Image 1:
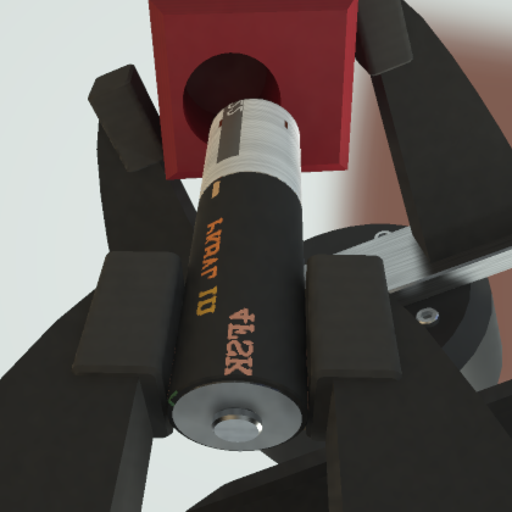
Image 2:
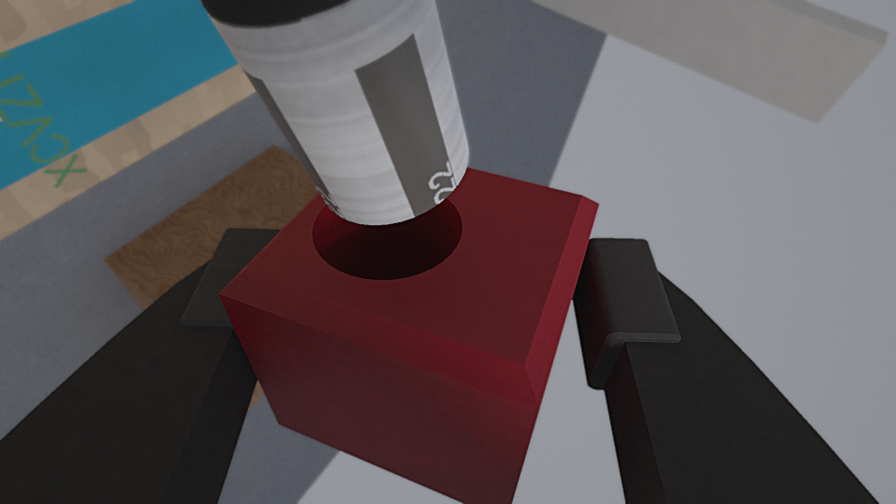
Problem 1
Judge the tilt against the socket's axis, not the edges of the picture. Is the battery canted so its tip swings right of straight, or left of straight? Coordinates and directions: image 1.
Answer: Right
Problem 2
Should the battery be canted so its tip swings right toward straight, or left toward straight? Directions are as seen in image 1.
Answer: Left
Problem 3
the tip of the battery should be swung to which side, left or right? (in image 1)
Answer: left
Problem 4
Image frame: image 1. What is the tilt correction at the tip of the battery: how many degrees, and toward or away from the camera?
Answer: 13° away from the camera
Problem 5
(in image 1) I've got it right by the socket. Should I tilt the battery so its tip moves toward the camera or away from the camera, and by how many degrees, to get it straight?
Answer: Tip away from the camera, 13°
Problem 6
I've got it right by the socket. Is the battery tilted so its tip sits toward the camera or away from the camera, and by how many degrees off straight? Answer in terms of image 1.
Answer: Tip toward the camera, 13°
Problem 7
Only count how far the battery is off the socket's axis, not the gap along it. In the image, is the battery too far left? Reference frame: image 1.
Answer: No
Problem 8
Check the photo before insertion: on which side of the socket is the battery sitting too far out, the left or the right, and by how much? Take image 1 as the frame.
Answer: The right, 2.1 mm
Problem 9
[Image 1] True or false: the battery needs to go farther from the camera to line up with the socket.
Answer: False
